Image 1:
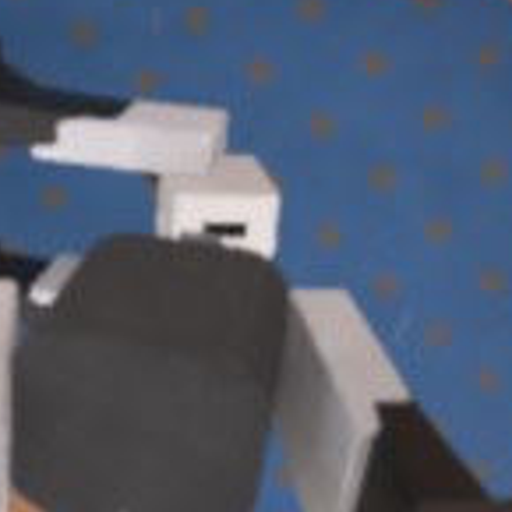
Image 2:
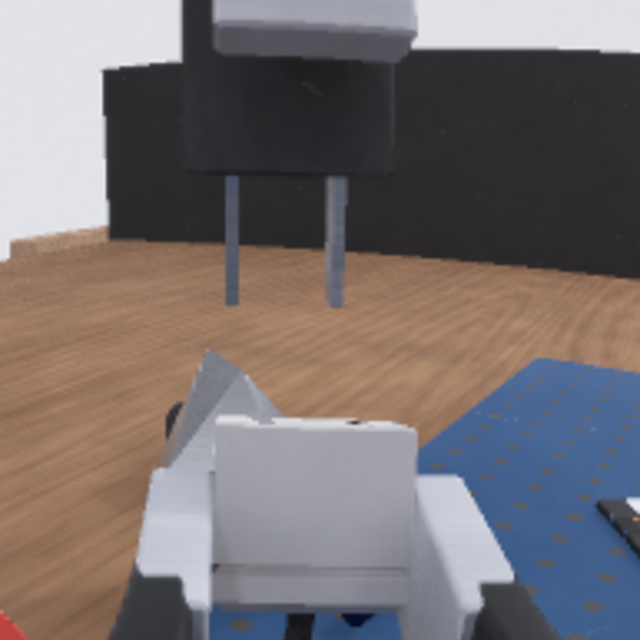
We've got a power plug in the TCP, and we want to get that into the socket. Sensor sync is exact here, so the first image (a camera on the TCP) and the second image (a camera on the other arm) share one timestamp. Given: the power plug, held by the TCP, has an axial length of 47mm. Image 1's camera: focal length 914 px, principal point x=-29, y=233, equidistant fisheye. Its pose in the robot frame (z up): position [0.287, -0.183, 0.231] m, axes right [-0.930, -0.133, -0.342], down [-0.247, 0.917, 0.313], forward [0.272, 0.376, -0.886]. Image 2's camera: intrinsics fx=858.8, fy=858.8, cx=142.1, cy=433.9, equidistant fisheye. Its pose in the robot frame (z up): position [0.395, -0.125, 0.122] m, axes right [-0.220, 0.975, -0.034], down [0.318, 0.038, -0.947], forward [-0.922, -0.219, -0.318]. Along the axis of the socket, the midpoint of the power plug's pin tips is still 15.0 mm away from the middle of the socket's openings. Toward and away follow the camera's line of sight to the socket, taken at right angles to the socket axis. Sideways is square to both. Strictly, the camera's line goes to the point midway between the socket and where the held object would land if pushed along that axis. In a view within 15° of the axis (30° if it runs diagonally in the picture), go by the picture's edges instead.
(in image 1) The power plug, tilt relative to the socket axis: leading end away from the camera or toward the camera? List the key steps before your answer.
Leading end at x=198, y=276
30 mm back along its center line: x=161, y=368
If it were straight, that would be at x=230, y=379
The difference has a component of 27.9 px toward the camera
At about 7.13 px/mm, that's 27.9 / 7.13 = 3.9 mm
Its rear end leans asin(3.9 / 30) = 7° that way, so its leading end points away from the camera
Answer: away

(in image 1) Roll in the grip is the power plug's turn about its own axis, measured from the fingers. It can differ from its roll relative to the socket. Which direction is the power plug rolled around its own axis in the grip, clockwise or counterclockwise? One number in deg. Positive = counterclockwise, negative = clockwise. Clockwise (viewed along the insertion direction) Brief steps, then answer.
Across its leading end, its midline runs from x=177, y=273 to x=219, y=279
Square in the fingers, that would run from x=177, y=273 to x=219, y=279
So it's rolled about 0°
Answer: 0

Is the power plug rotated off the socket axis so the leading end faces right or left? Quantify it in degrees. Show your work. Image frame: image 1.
Leading end at x=198, y=276
30 mm back along its center line: x=161, y=368
If it were straight, that would be at x=230, y=379
The difference has a component of 61.8 px left
At about 8.34 px/mm, that's 61.8 / 8.34 = 7.4 mm
Its rear end leans asin(7.4 / 30) = 14° that way, so its leading end points right
Answer: right, 14°

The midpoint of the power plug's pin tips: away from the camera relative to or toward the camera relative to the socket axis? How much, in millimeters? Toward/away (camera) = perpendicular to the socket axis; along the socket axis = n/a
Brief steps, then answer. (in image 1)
Image 1: leading end at x=198, y=276, socket at x=221, y=265
Image 2: leading end at x=282, y=303, socket at x=310, y=421
Let g be the gap along the axis, d the offset away from image 1's camera, and s the offset to the right in image 1
s ≈ -4.0 mm
In image 1 it looks 0.2 mm out along the axis: 0.43 g + 0.9 d + 0.03 s = 0.2
In image 2 it looks 14.6 mm out along the axis: 1.0 g + 0.03 d + 0.04 s = 14.6
Solving: g = 15.0 mm, d = -6.8 mm
Answer: toward, 6.8 mm

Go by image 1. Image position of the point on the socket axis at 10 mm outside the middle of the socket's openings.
x=231, y=291

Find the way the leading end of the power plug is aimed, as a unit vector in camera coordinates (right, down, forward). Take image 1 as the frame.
[0.37, -0.32, 0.87]

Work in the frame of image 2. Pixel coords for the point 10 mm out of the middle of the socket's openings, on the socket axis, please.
x=312, y=346

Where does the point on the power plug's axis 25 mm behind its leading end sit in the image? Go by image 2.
x=284, y=100

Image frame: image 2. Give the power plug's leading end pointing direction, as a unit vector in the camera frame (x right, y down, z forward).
[0.02, 0.94, 0.34]

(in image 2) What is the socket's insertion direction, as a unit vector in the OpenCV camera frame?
[-0.02, 1.00, 0.07]

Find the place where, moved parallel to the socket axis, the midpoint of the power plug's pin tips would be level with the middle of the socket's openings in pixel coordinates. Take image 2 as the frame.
x=279, y=423

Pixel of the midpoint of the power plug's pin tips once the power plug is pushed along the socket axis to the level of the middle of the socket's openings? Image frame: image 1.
x=186, y=238

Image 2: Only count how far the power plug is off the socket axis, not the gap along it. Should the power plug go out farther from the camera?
Yes

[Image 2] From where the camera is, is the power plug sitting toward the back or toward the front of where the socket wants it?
front
